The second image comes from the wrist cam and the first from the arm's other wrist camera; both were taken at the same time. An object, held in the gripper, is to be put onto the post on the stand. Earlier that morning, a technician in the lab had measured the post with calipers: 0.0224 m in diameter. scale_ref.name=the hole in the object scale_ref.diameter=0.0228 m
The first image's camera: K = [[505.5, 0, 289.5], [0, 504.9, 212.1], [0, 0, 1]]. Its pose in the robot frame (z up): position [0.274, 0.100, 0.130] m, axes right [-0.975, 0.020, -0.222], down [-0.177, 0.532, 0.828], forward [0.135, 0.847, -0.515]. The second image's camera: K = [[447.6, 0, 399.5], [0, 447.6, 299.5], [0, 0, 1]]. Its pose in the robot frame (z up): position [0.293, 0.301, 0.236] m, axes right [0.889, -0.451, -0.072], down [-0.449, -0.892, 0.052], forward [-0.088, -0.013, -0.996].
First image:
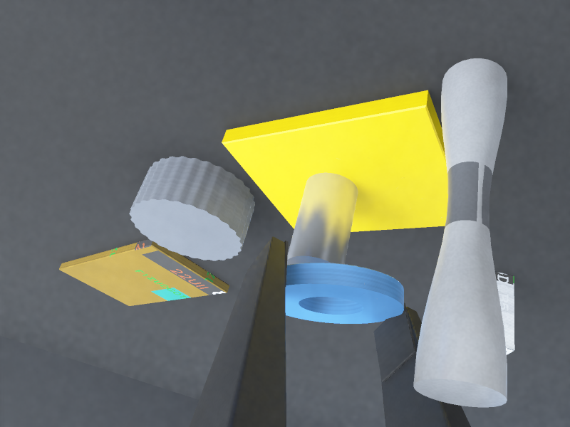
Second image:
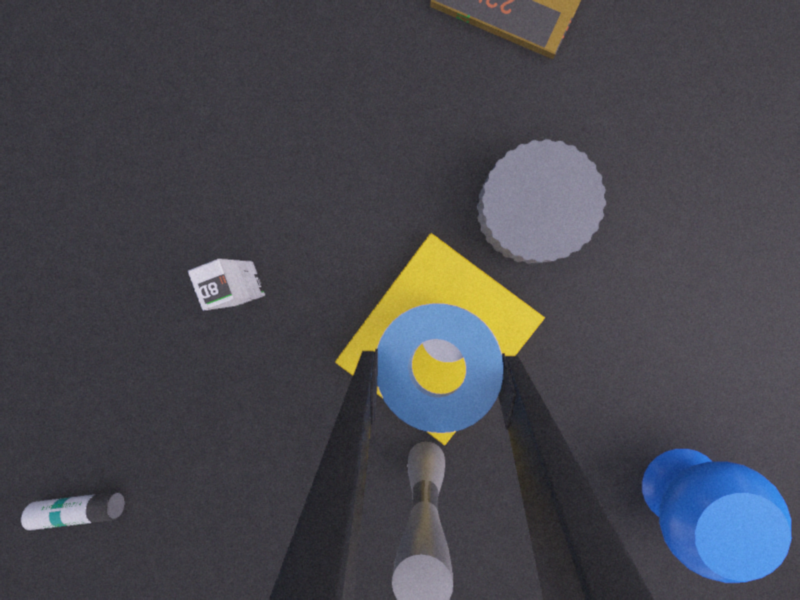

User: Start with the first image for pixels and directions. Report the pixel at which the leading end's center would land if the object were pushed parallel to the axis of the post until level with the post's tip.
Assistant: (336, 265)
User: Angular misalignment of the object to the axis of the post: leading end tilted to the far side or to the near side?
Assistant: Near side
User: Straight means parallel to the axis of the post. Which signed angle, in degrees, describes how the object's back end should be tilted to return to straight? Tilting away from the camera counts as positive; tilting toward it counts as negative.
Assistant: -6°
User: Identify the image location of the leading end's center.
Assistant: (332, 286)
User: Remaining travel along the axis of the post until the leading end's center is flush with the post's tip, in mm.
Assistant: 8.8 mm
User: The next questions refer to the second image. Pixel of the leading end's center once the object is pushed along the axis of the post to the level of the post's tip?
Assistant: (439, 361)
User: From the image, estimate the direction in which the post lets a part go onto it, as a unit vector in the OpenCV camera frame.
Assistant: [0.07, -0.05, 1.00]
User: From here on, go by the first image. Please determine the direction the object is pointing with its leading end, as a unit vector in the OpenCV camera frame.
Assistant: [0.10, -0.90, 0.43]
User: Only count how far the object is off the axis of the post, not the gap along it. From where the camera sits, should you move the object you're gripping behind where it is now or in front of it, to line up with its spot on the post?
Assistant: Behind
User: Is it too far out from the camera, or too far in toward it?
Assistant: Too far in toward the camera, 8.5 mm.
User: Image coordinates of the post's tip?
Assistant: (313, 270)
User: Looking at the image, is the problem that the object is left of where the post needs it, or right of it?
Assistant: It's right of it.
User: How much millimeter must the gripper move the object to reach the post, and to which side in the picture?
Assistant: 7.9 mm to the left
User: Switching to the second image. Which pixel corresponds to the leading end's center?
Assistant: (439, 365)
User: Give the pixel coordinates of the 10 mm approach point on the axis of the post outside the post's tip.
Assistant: (449, 339)
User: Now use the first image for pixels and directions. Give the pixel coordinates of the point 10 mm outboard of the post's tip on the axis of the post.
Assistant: (308, 294)
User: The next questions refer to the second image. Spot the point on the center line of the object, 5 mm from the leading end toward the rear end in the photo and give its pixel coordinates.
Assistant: (437, 367)
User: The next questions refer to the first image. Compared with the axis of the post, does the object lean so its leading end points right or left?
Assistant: Left
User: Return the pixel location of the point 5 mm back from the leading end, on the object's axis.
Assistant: (331, 300)
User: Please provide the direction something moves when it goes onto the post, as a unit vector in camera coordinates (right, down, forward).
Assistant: [0.22, -0.83, 0.51]
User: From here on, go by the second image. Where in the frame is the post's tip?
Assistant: (448, 336)
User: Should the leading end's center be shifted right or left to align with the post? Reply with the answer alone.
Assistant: Right
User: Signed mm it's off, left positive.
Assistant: 3.8 mm
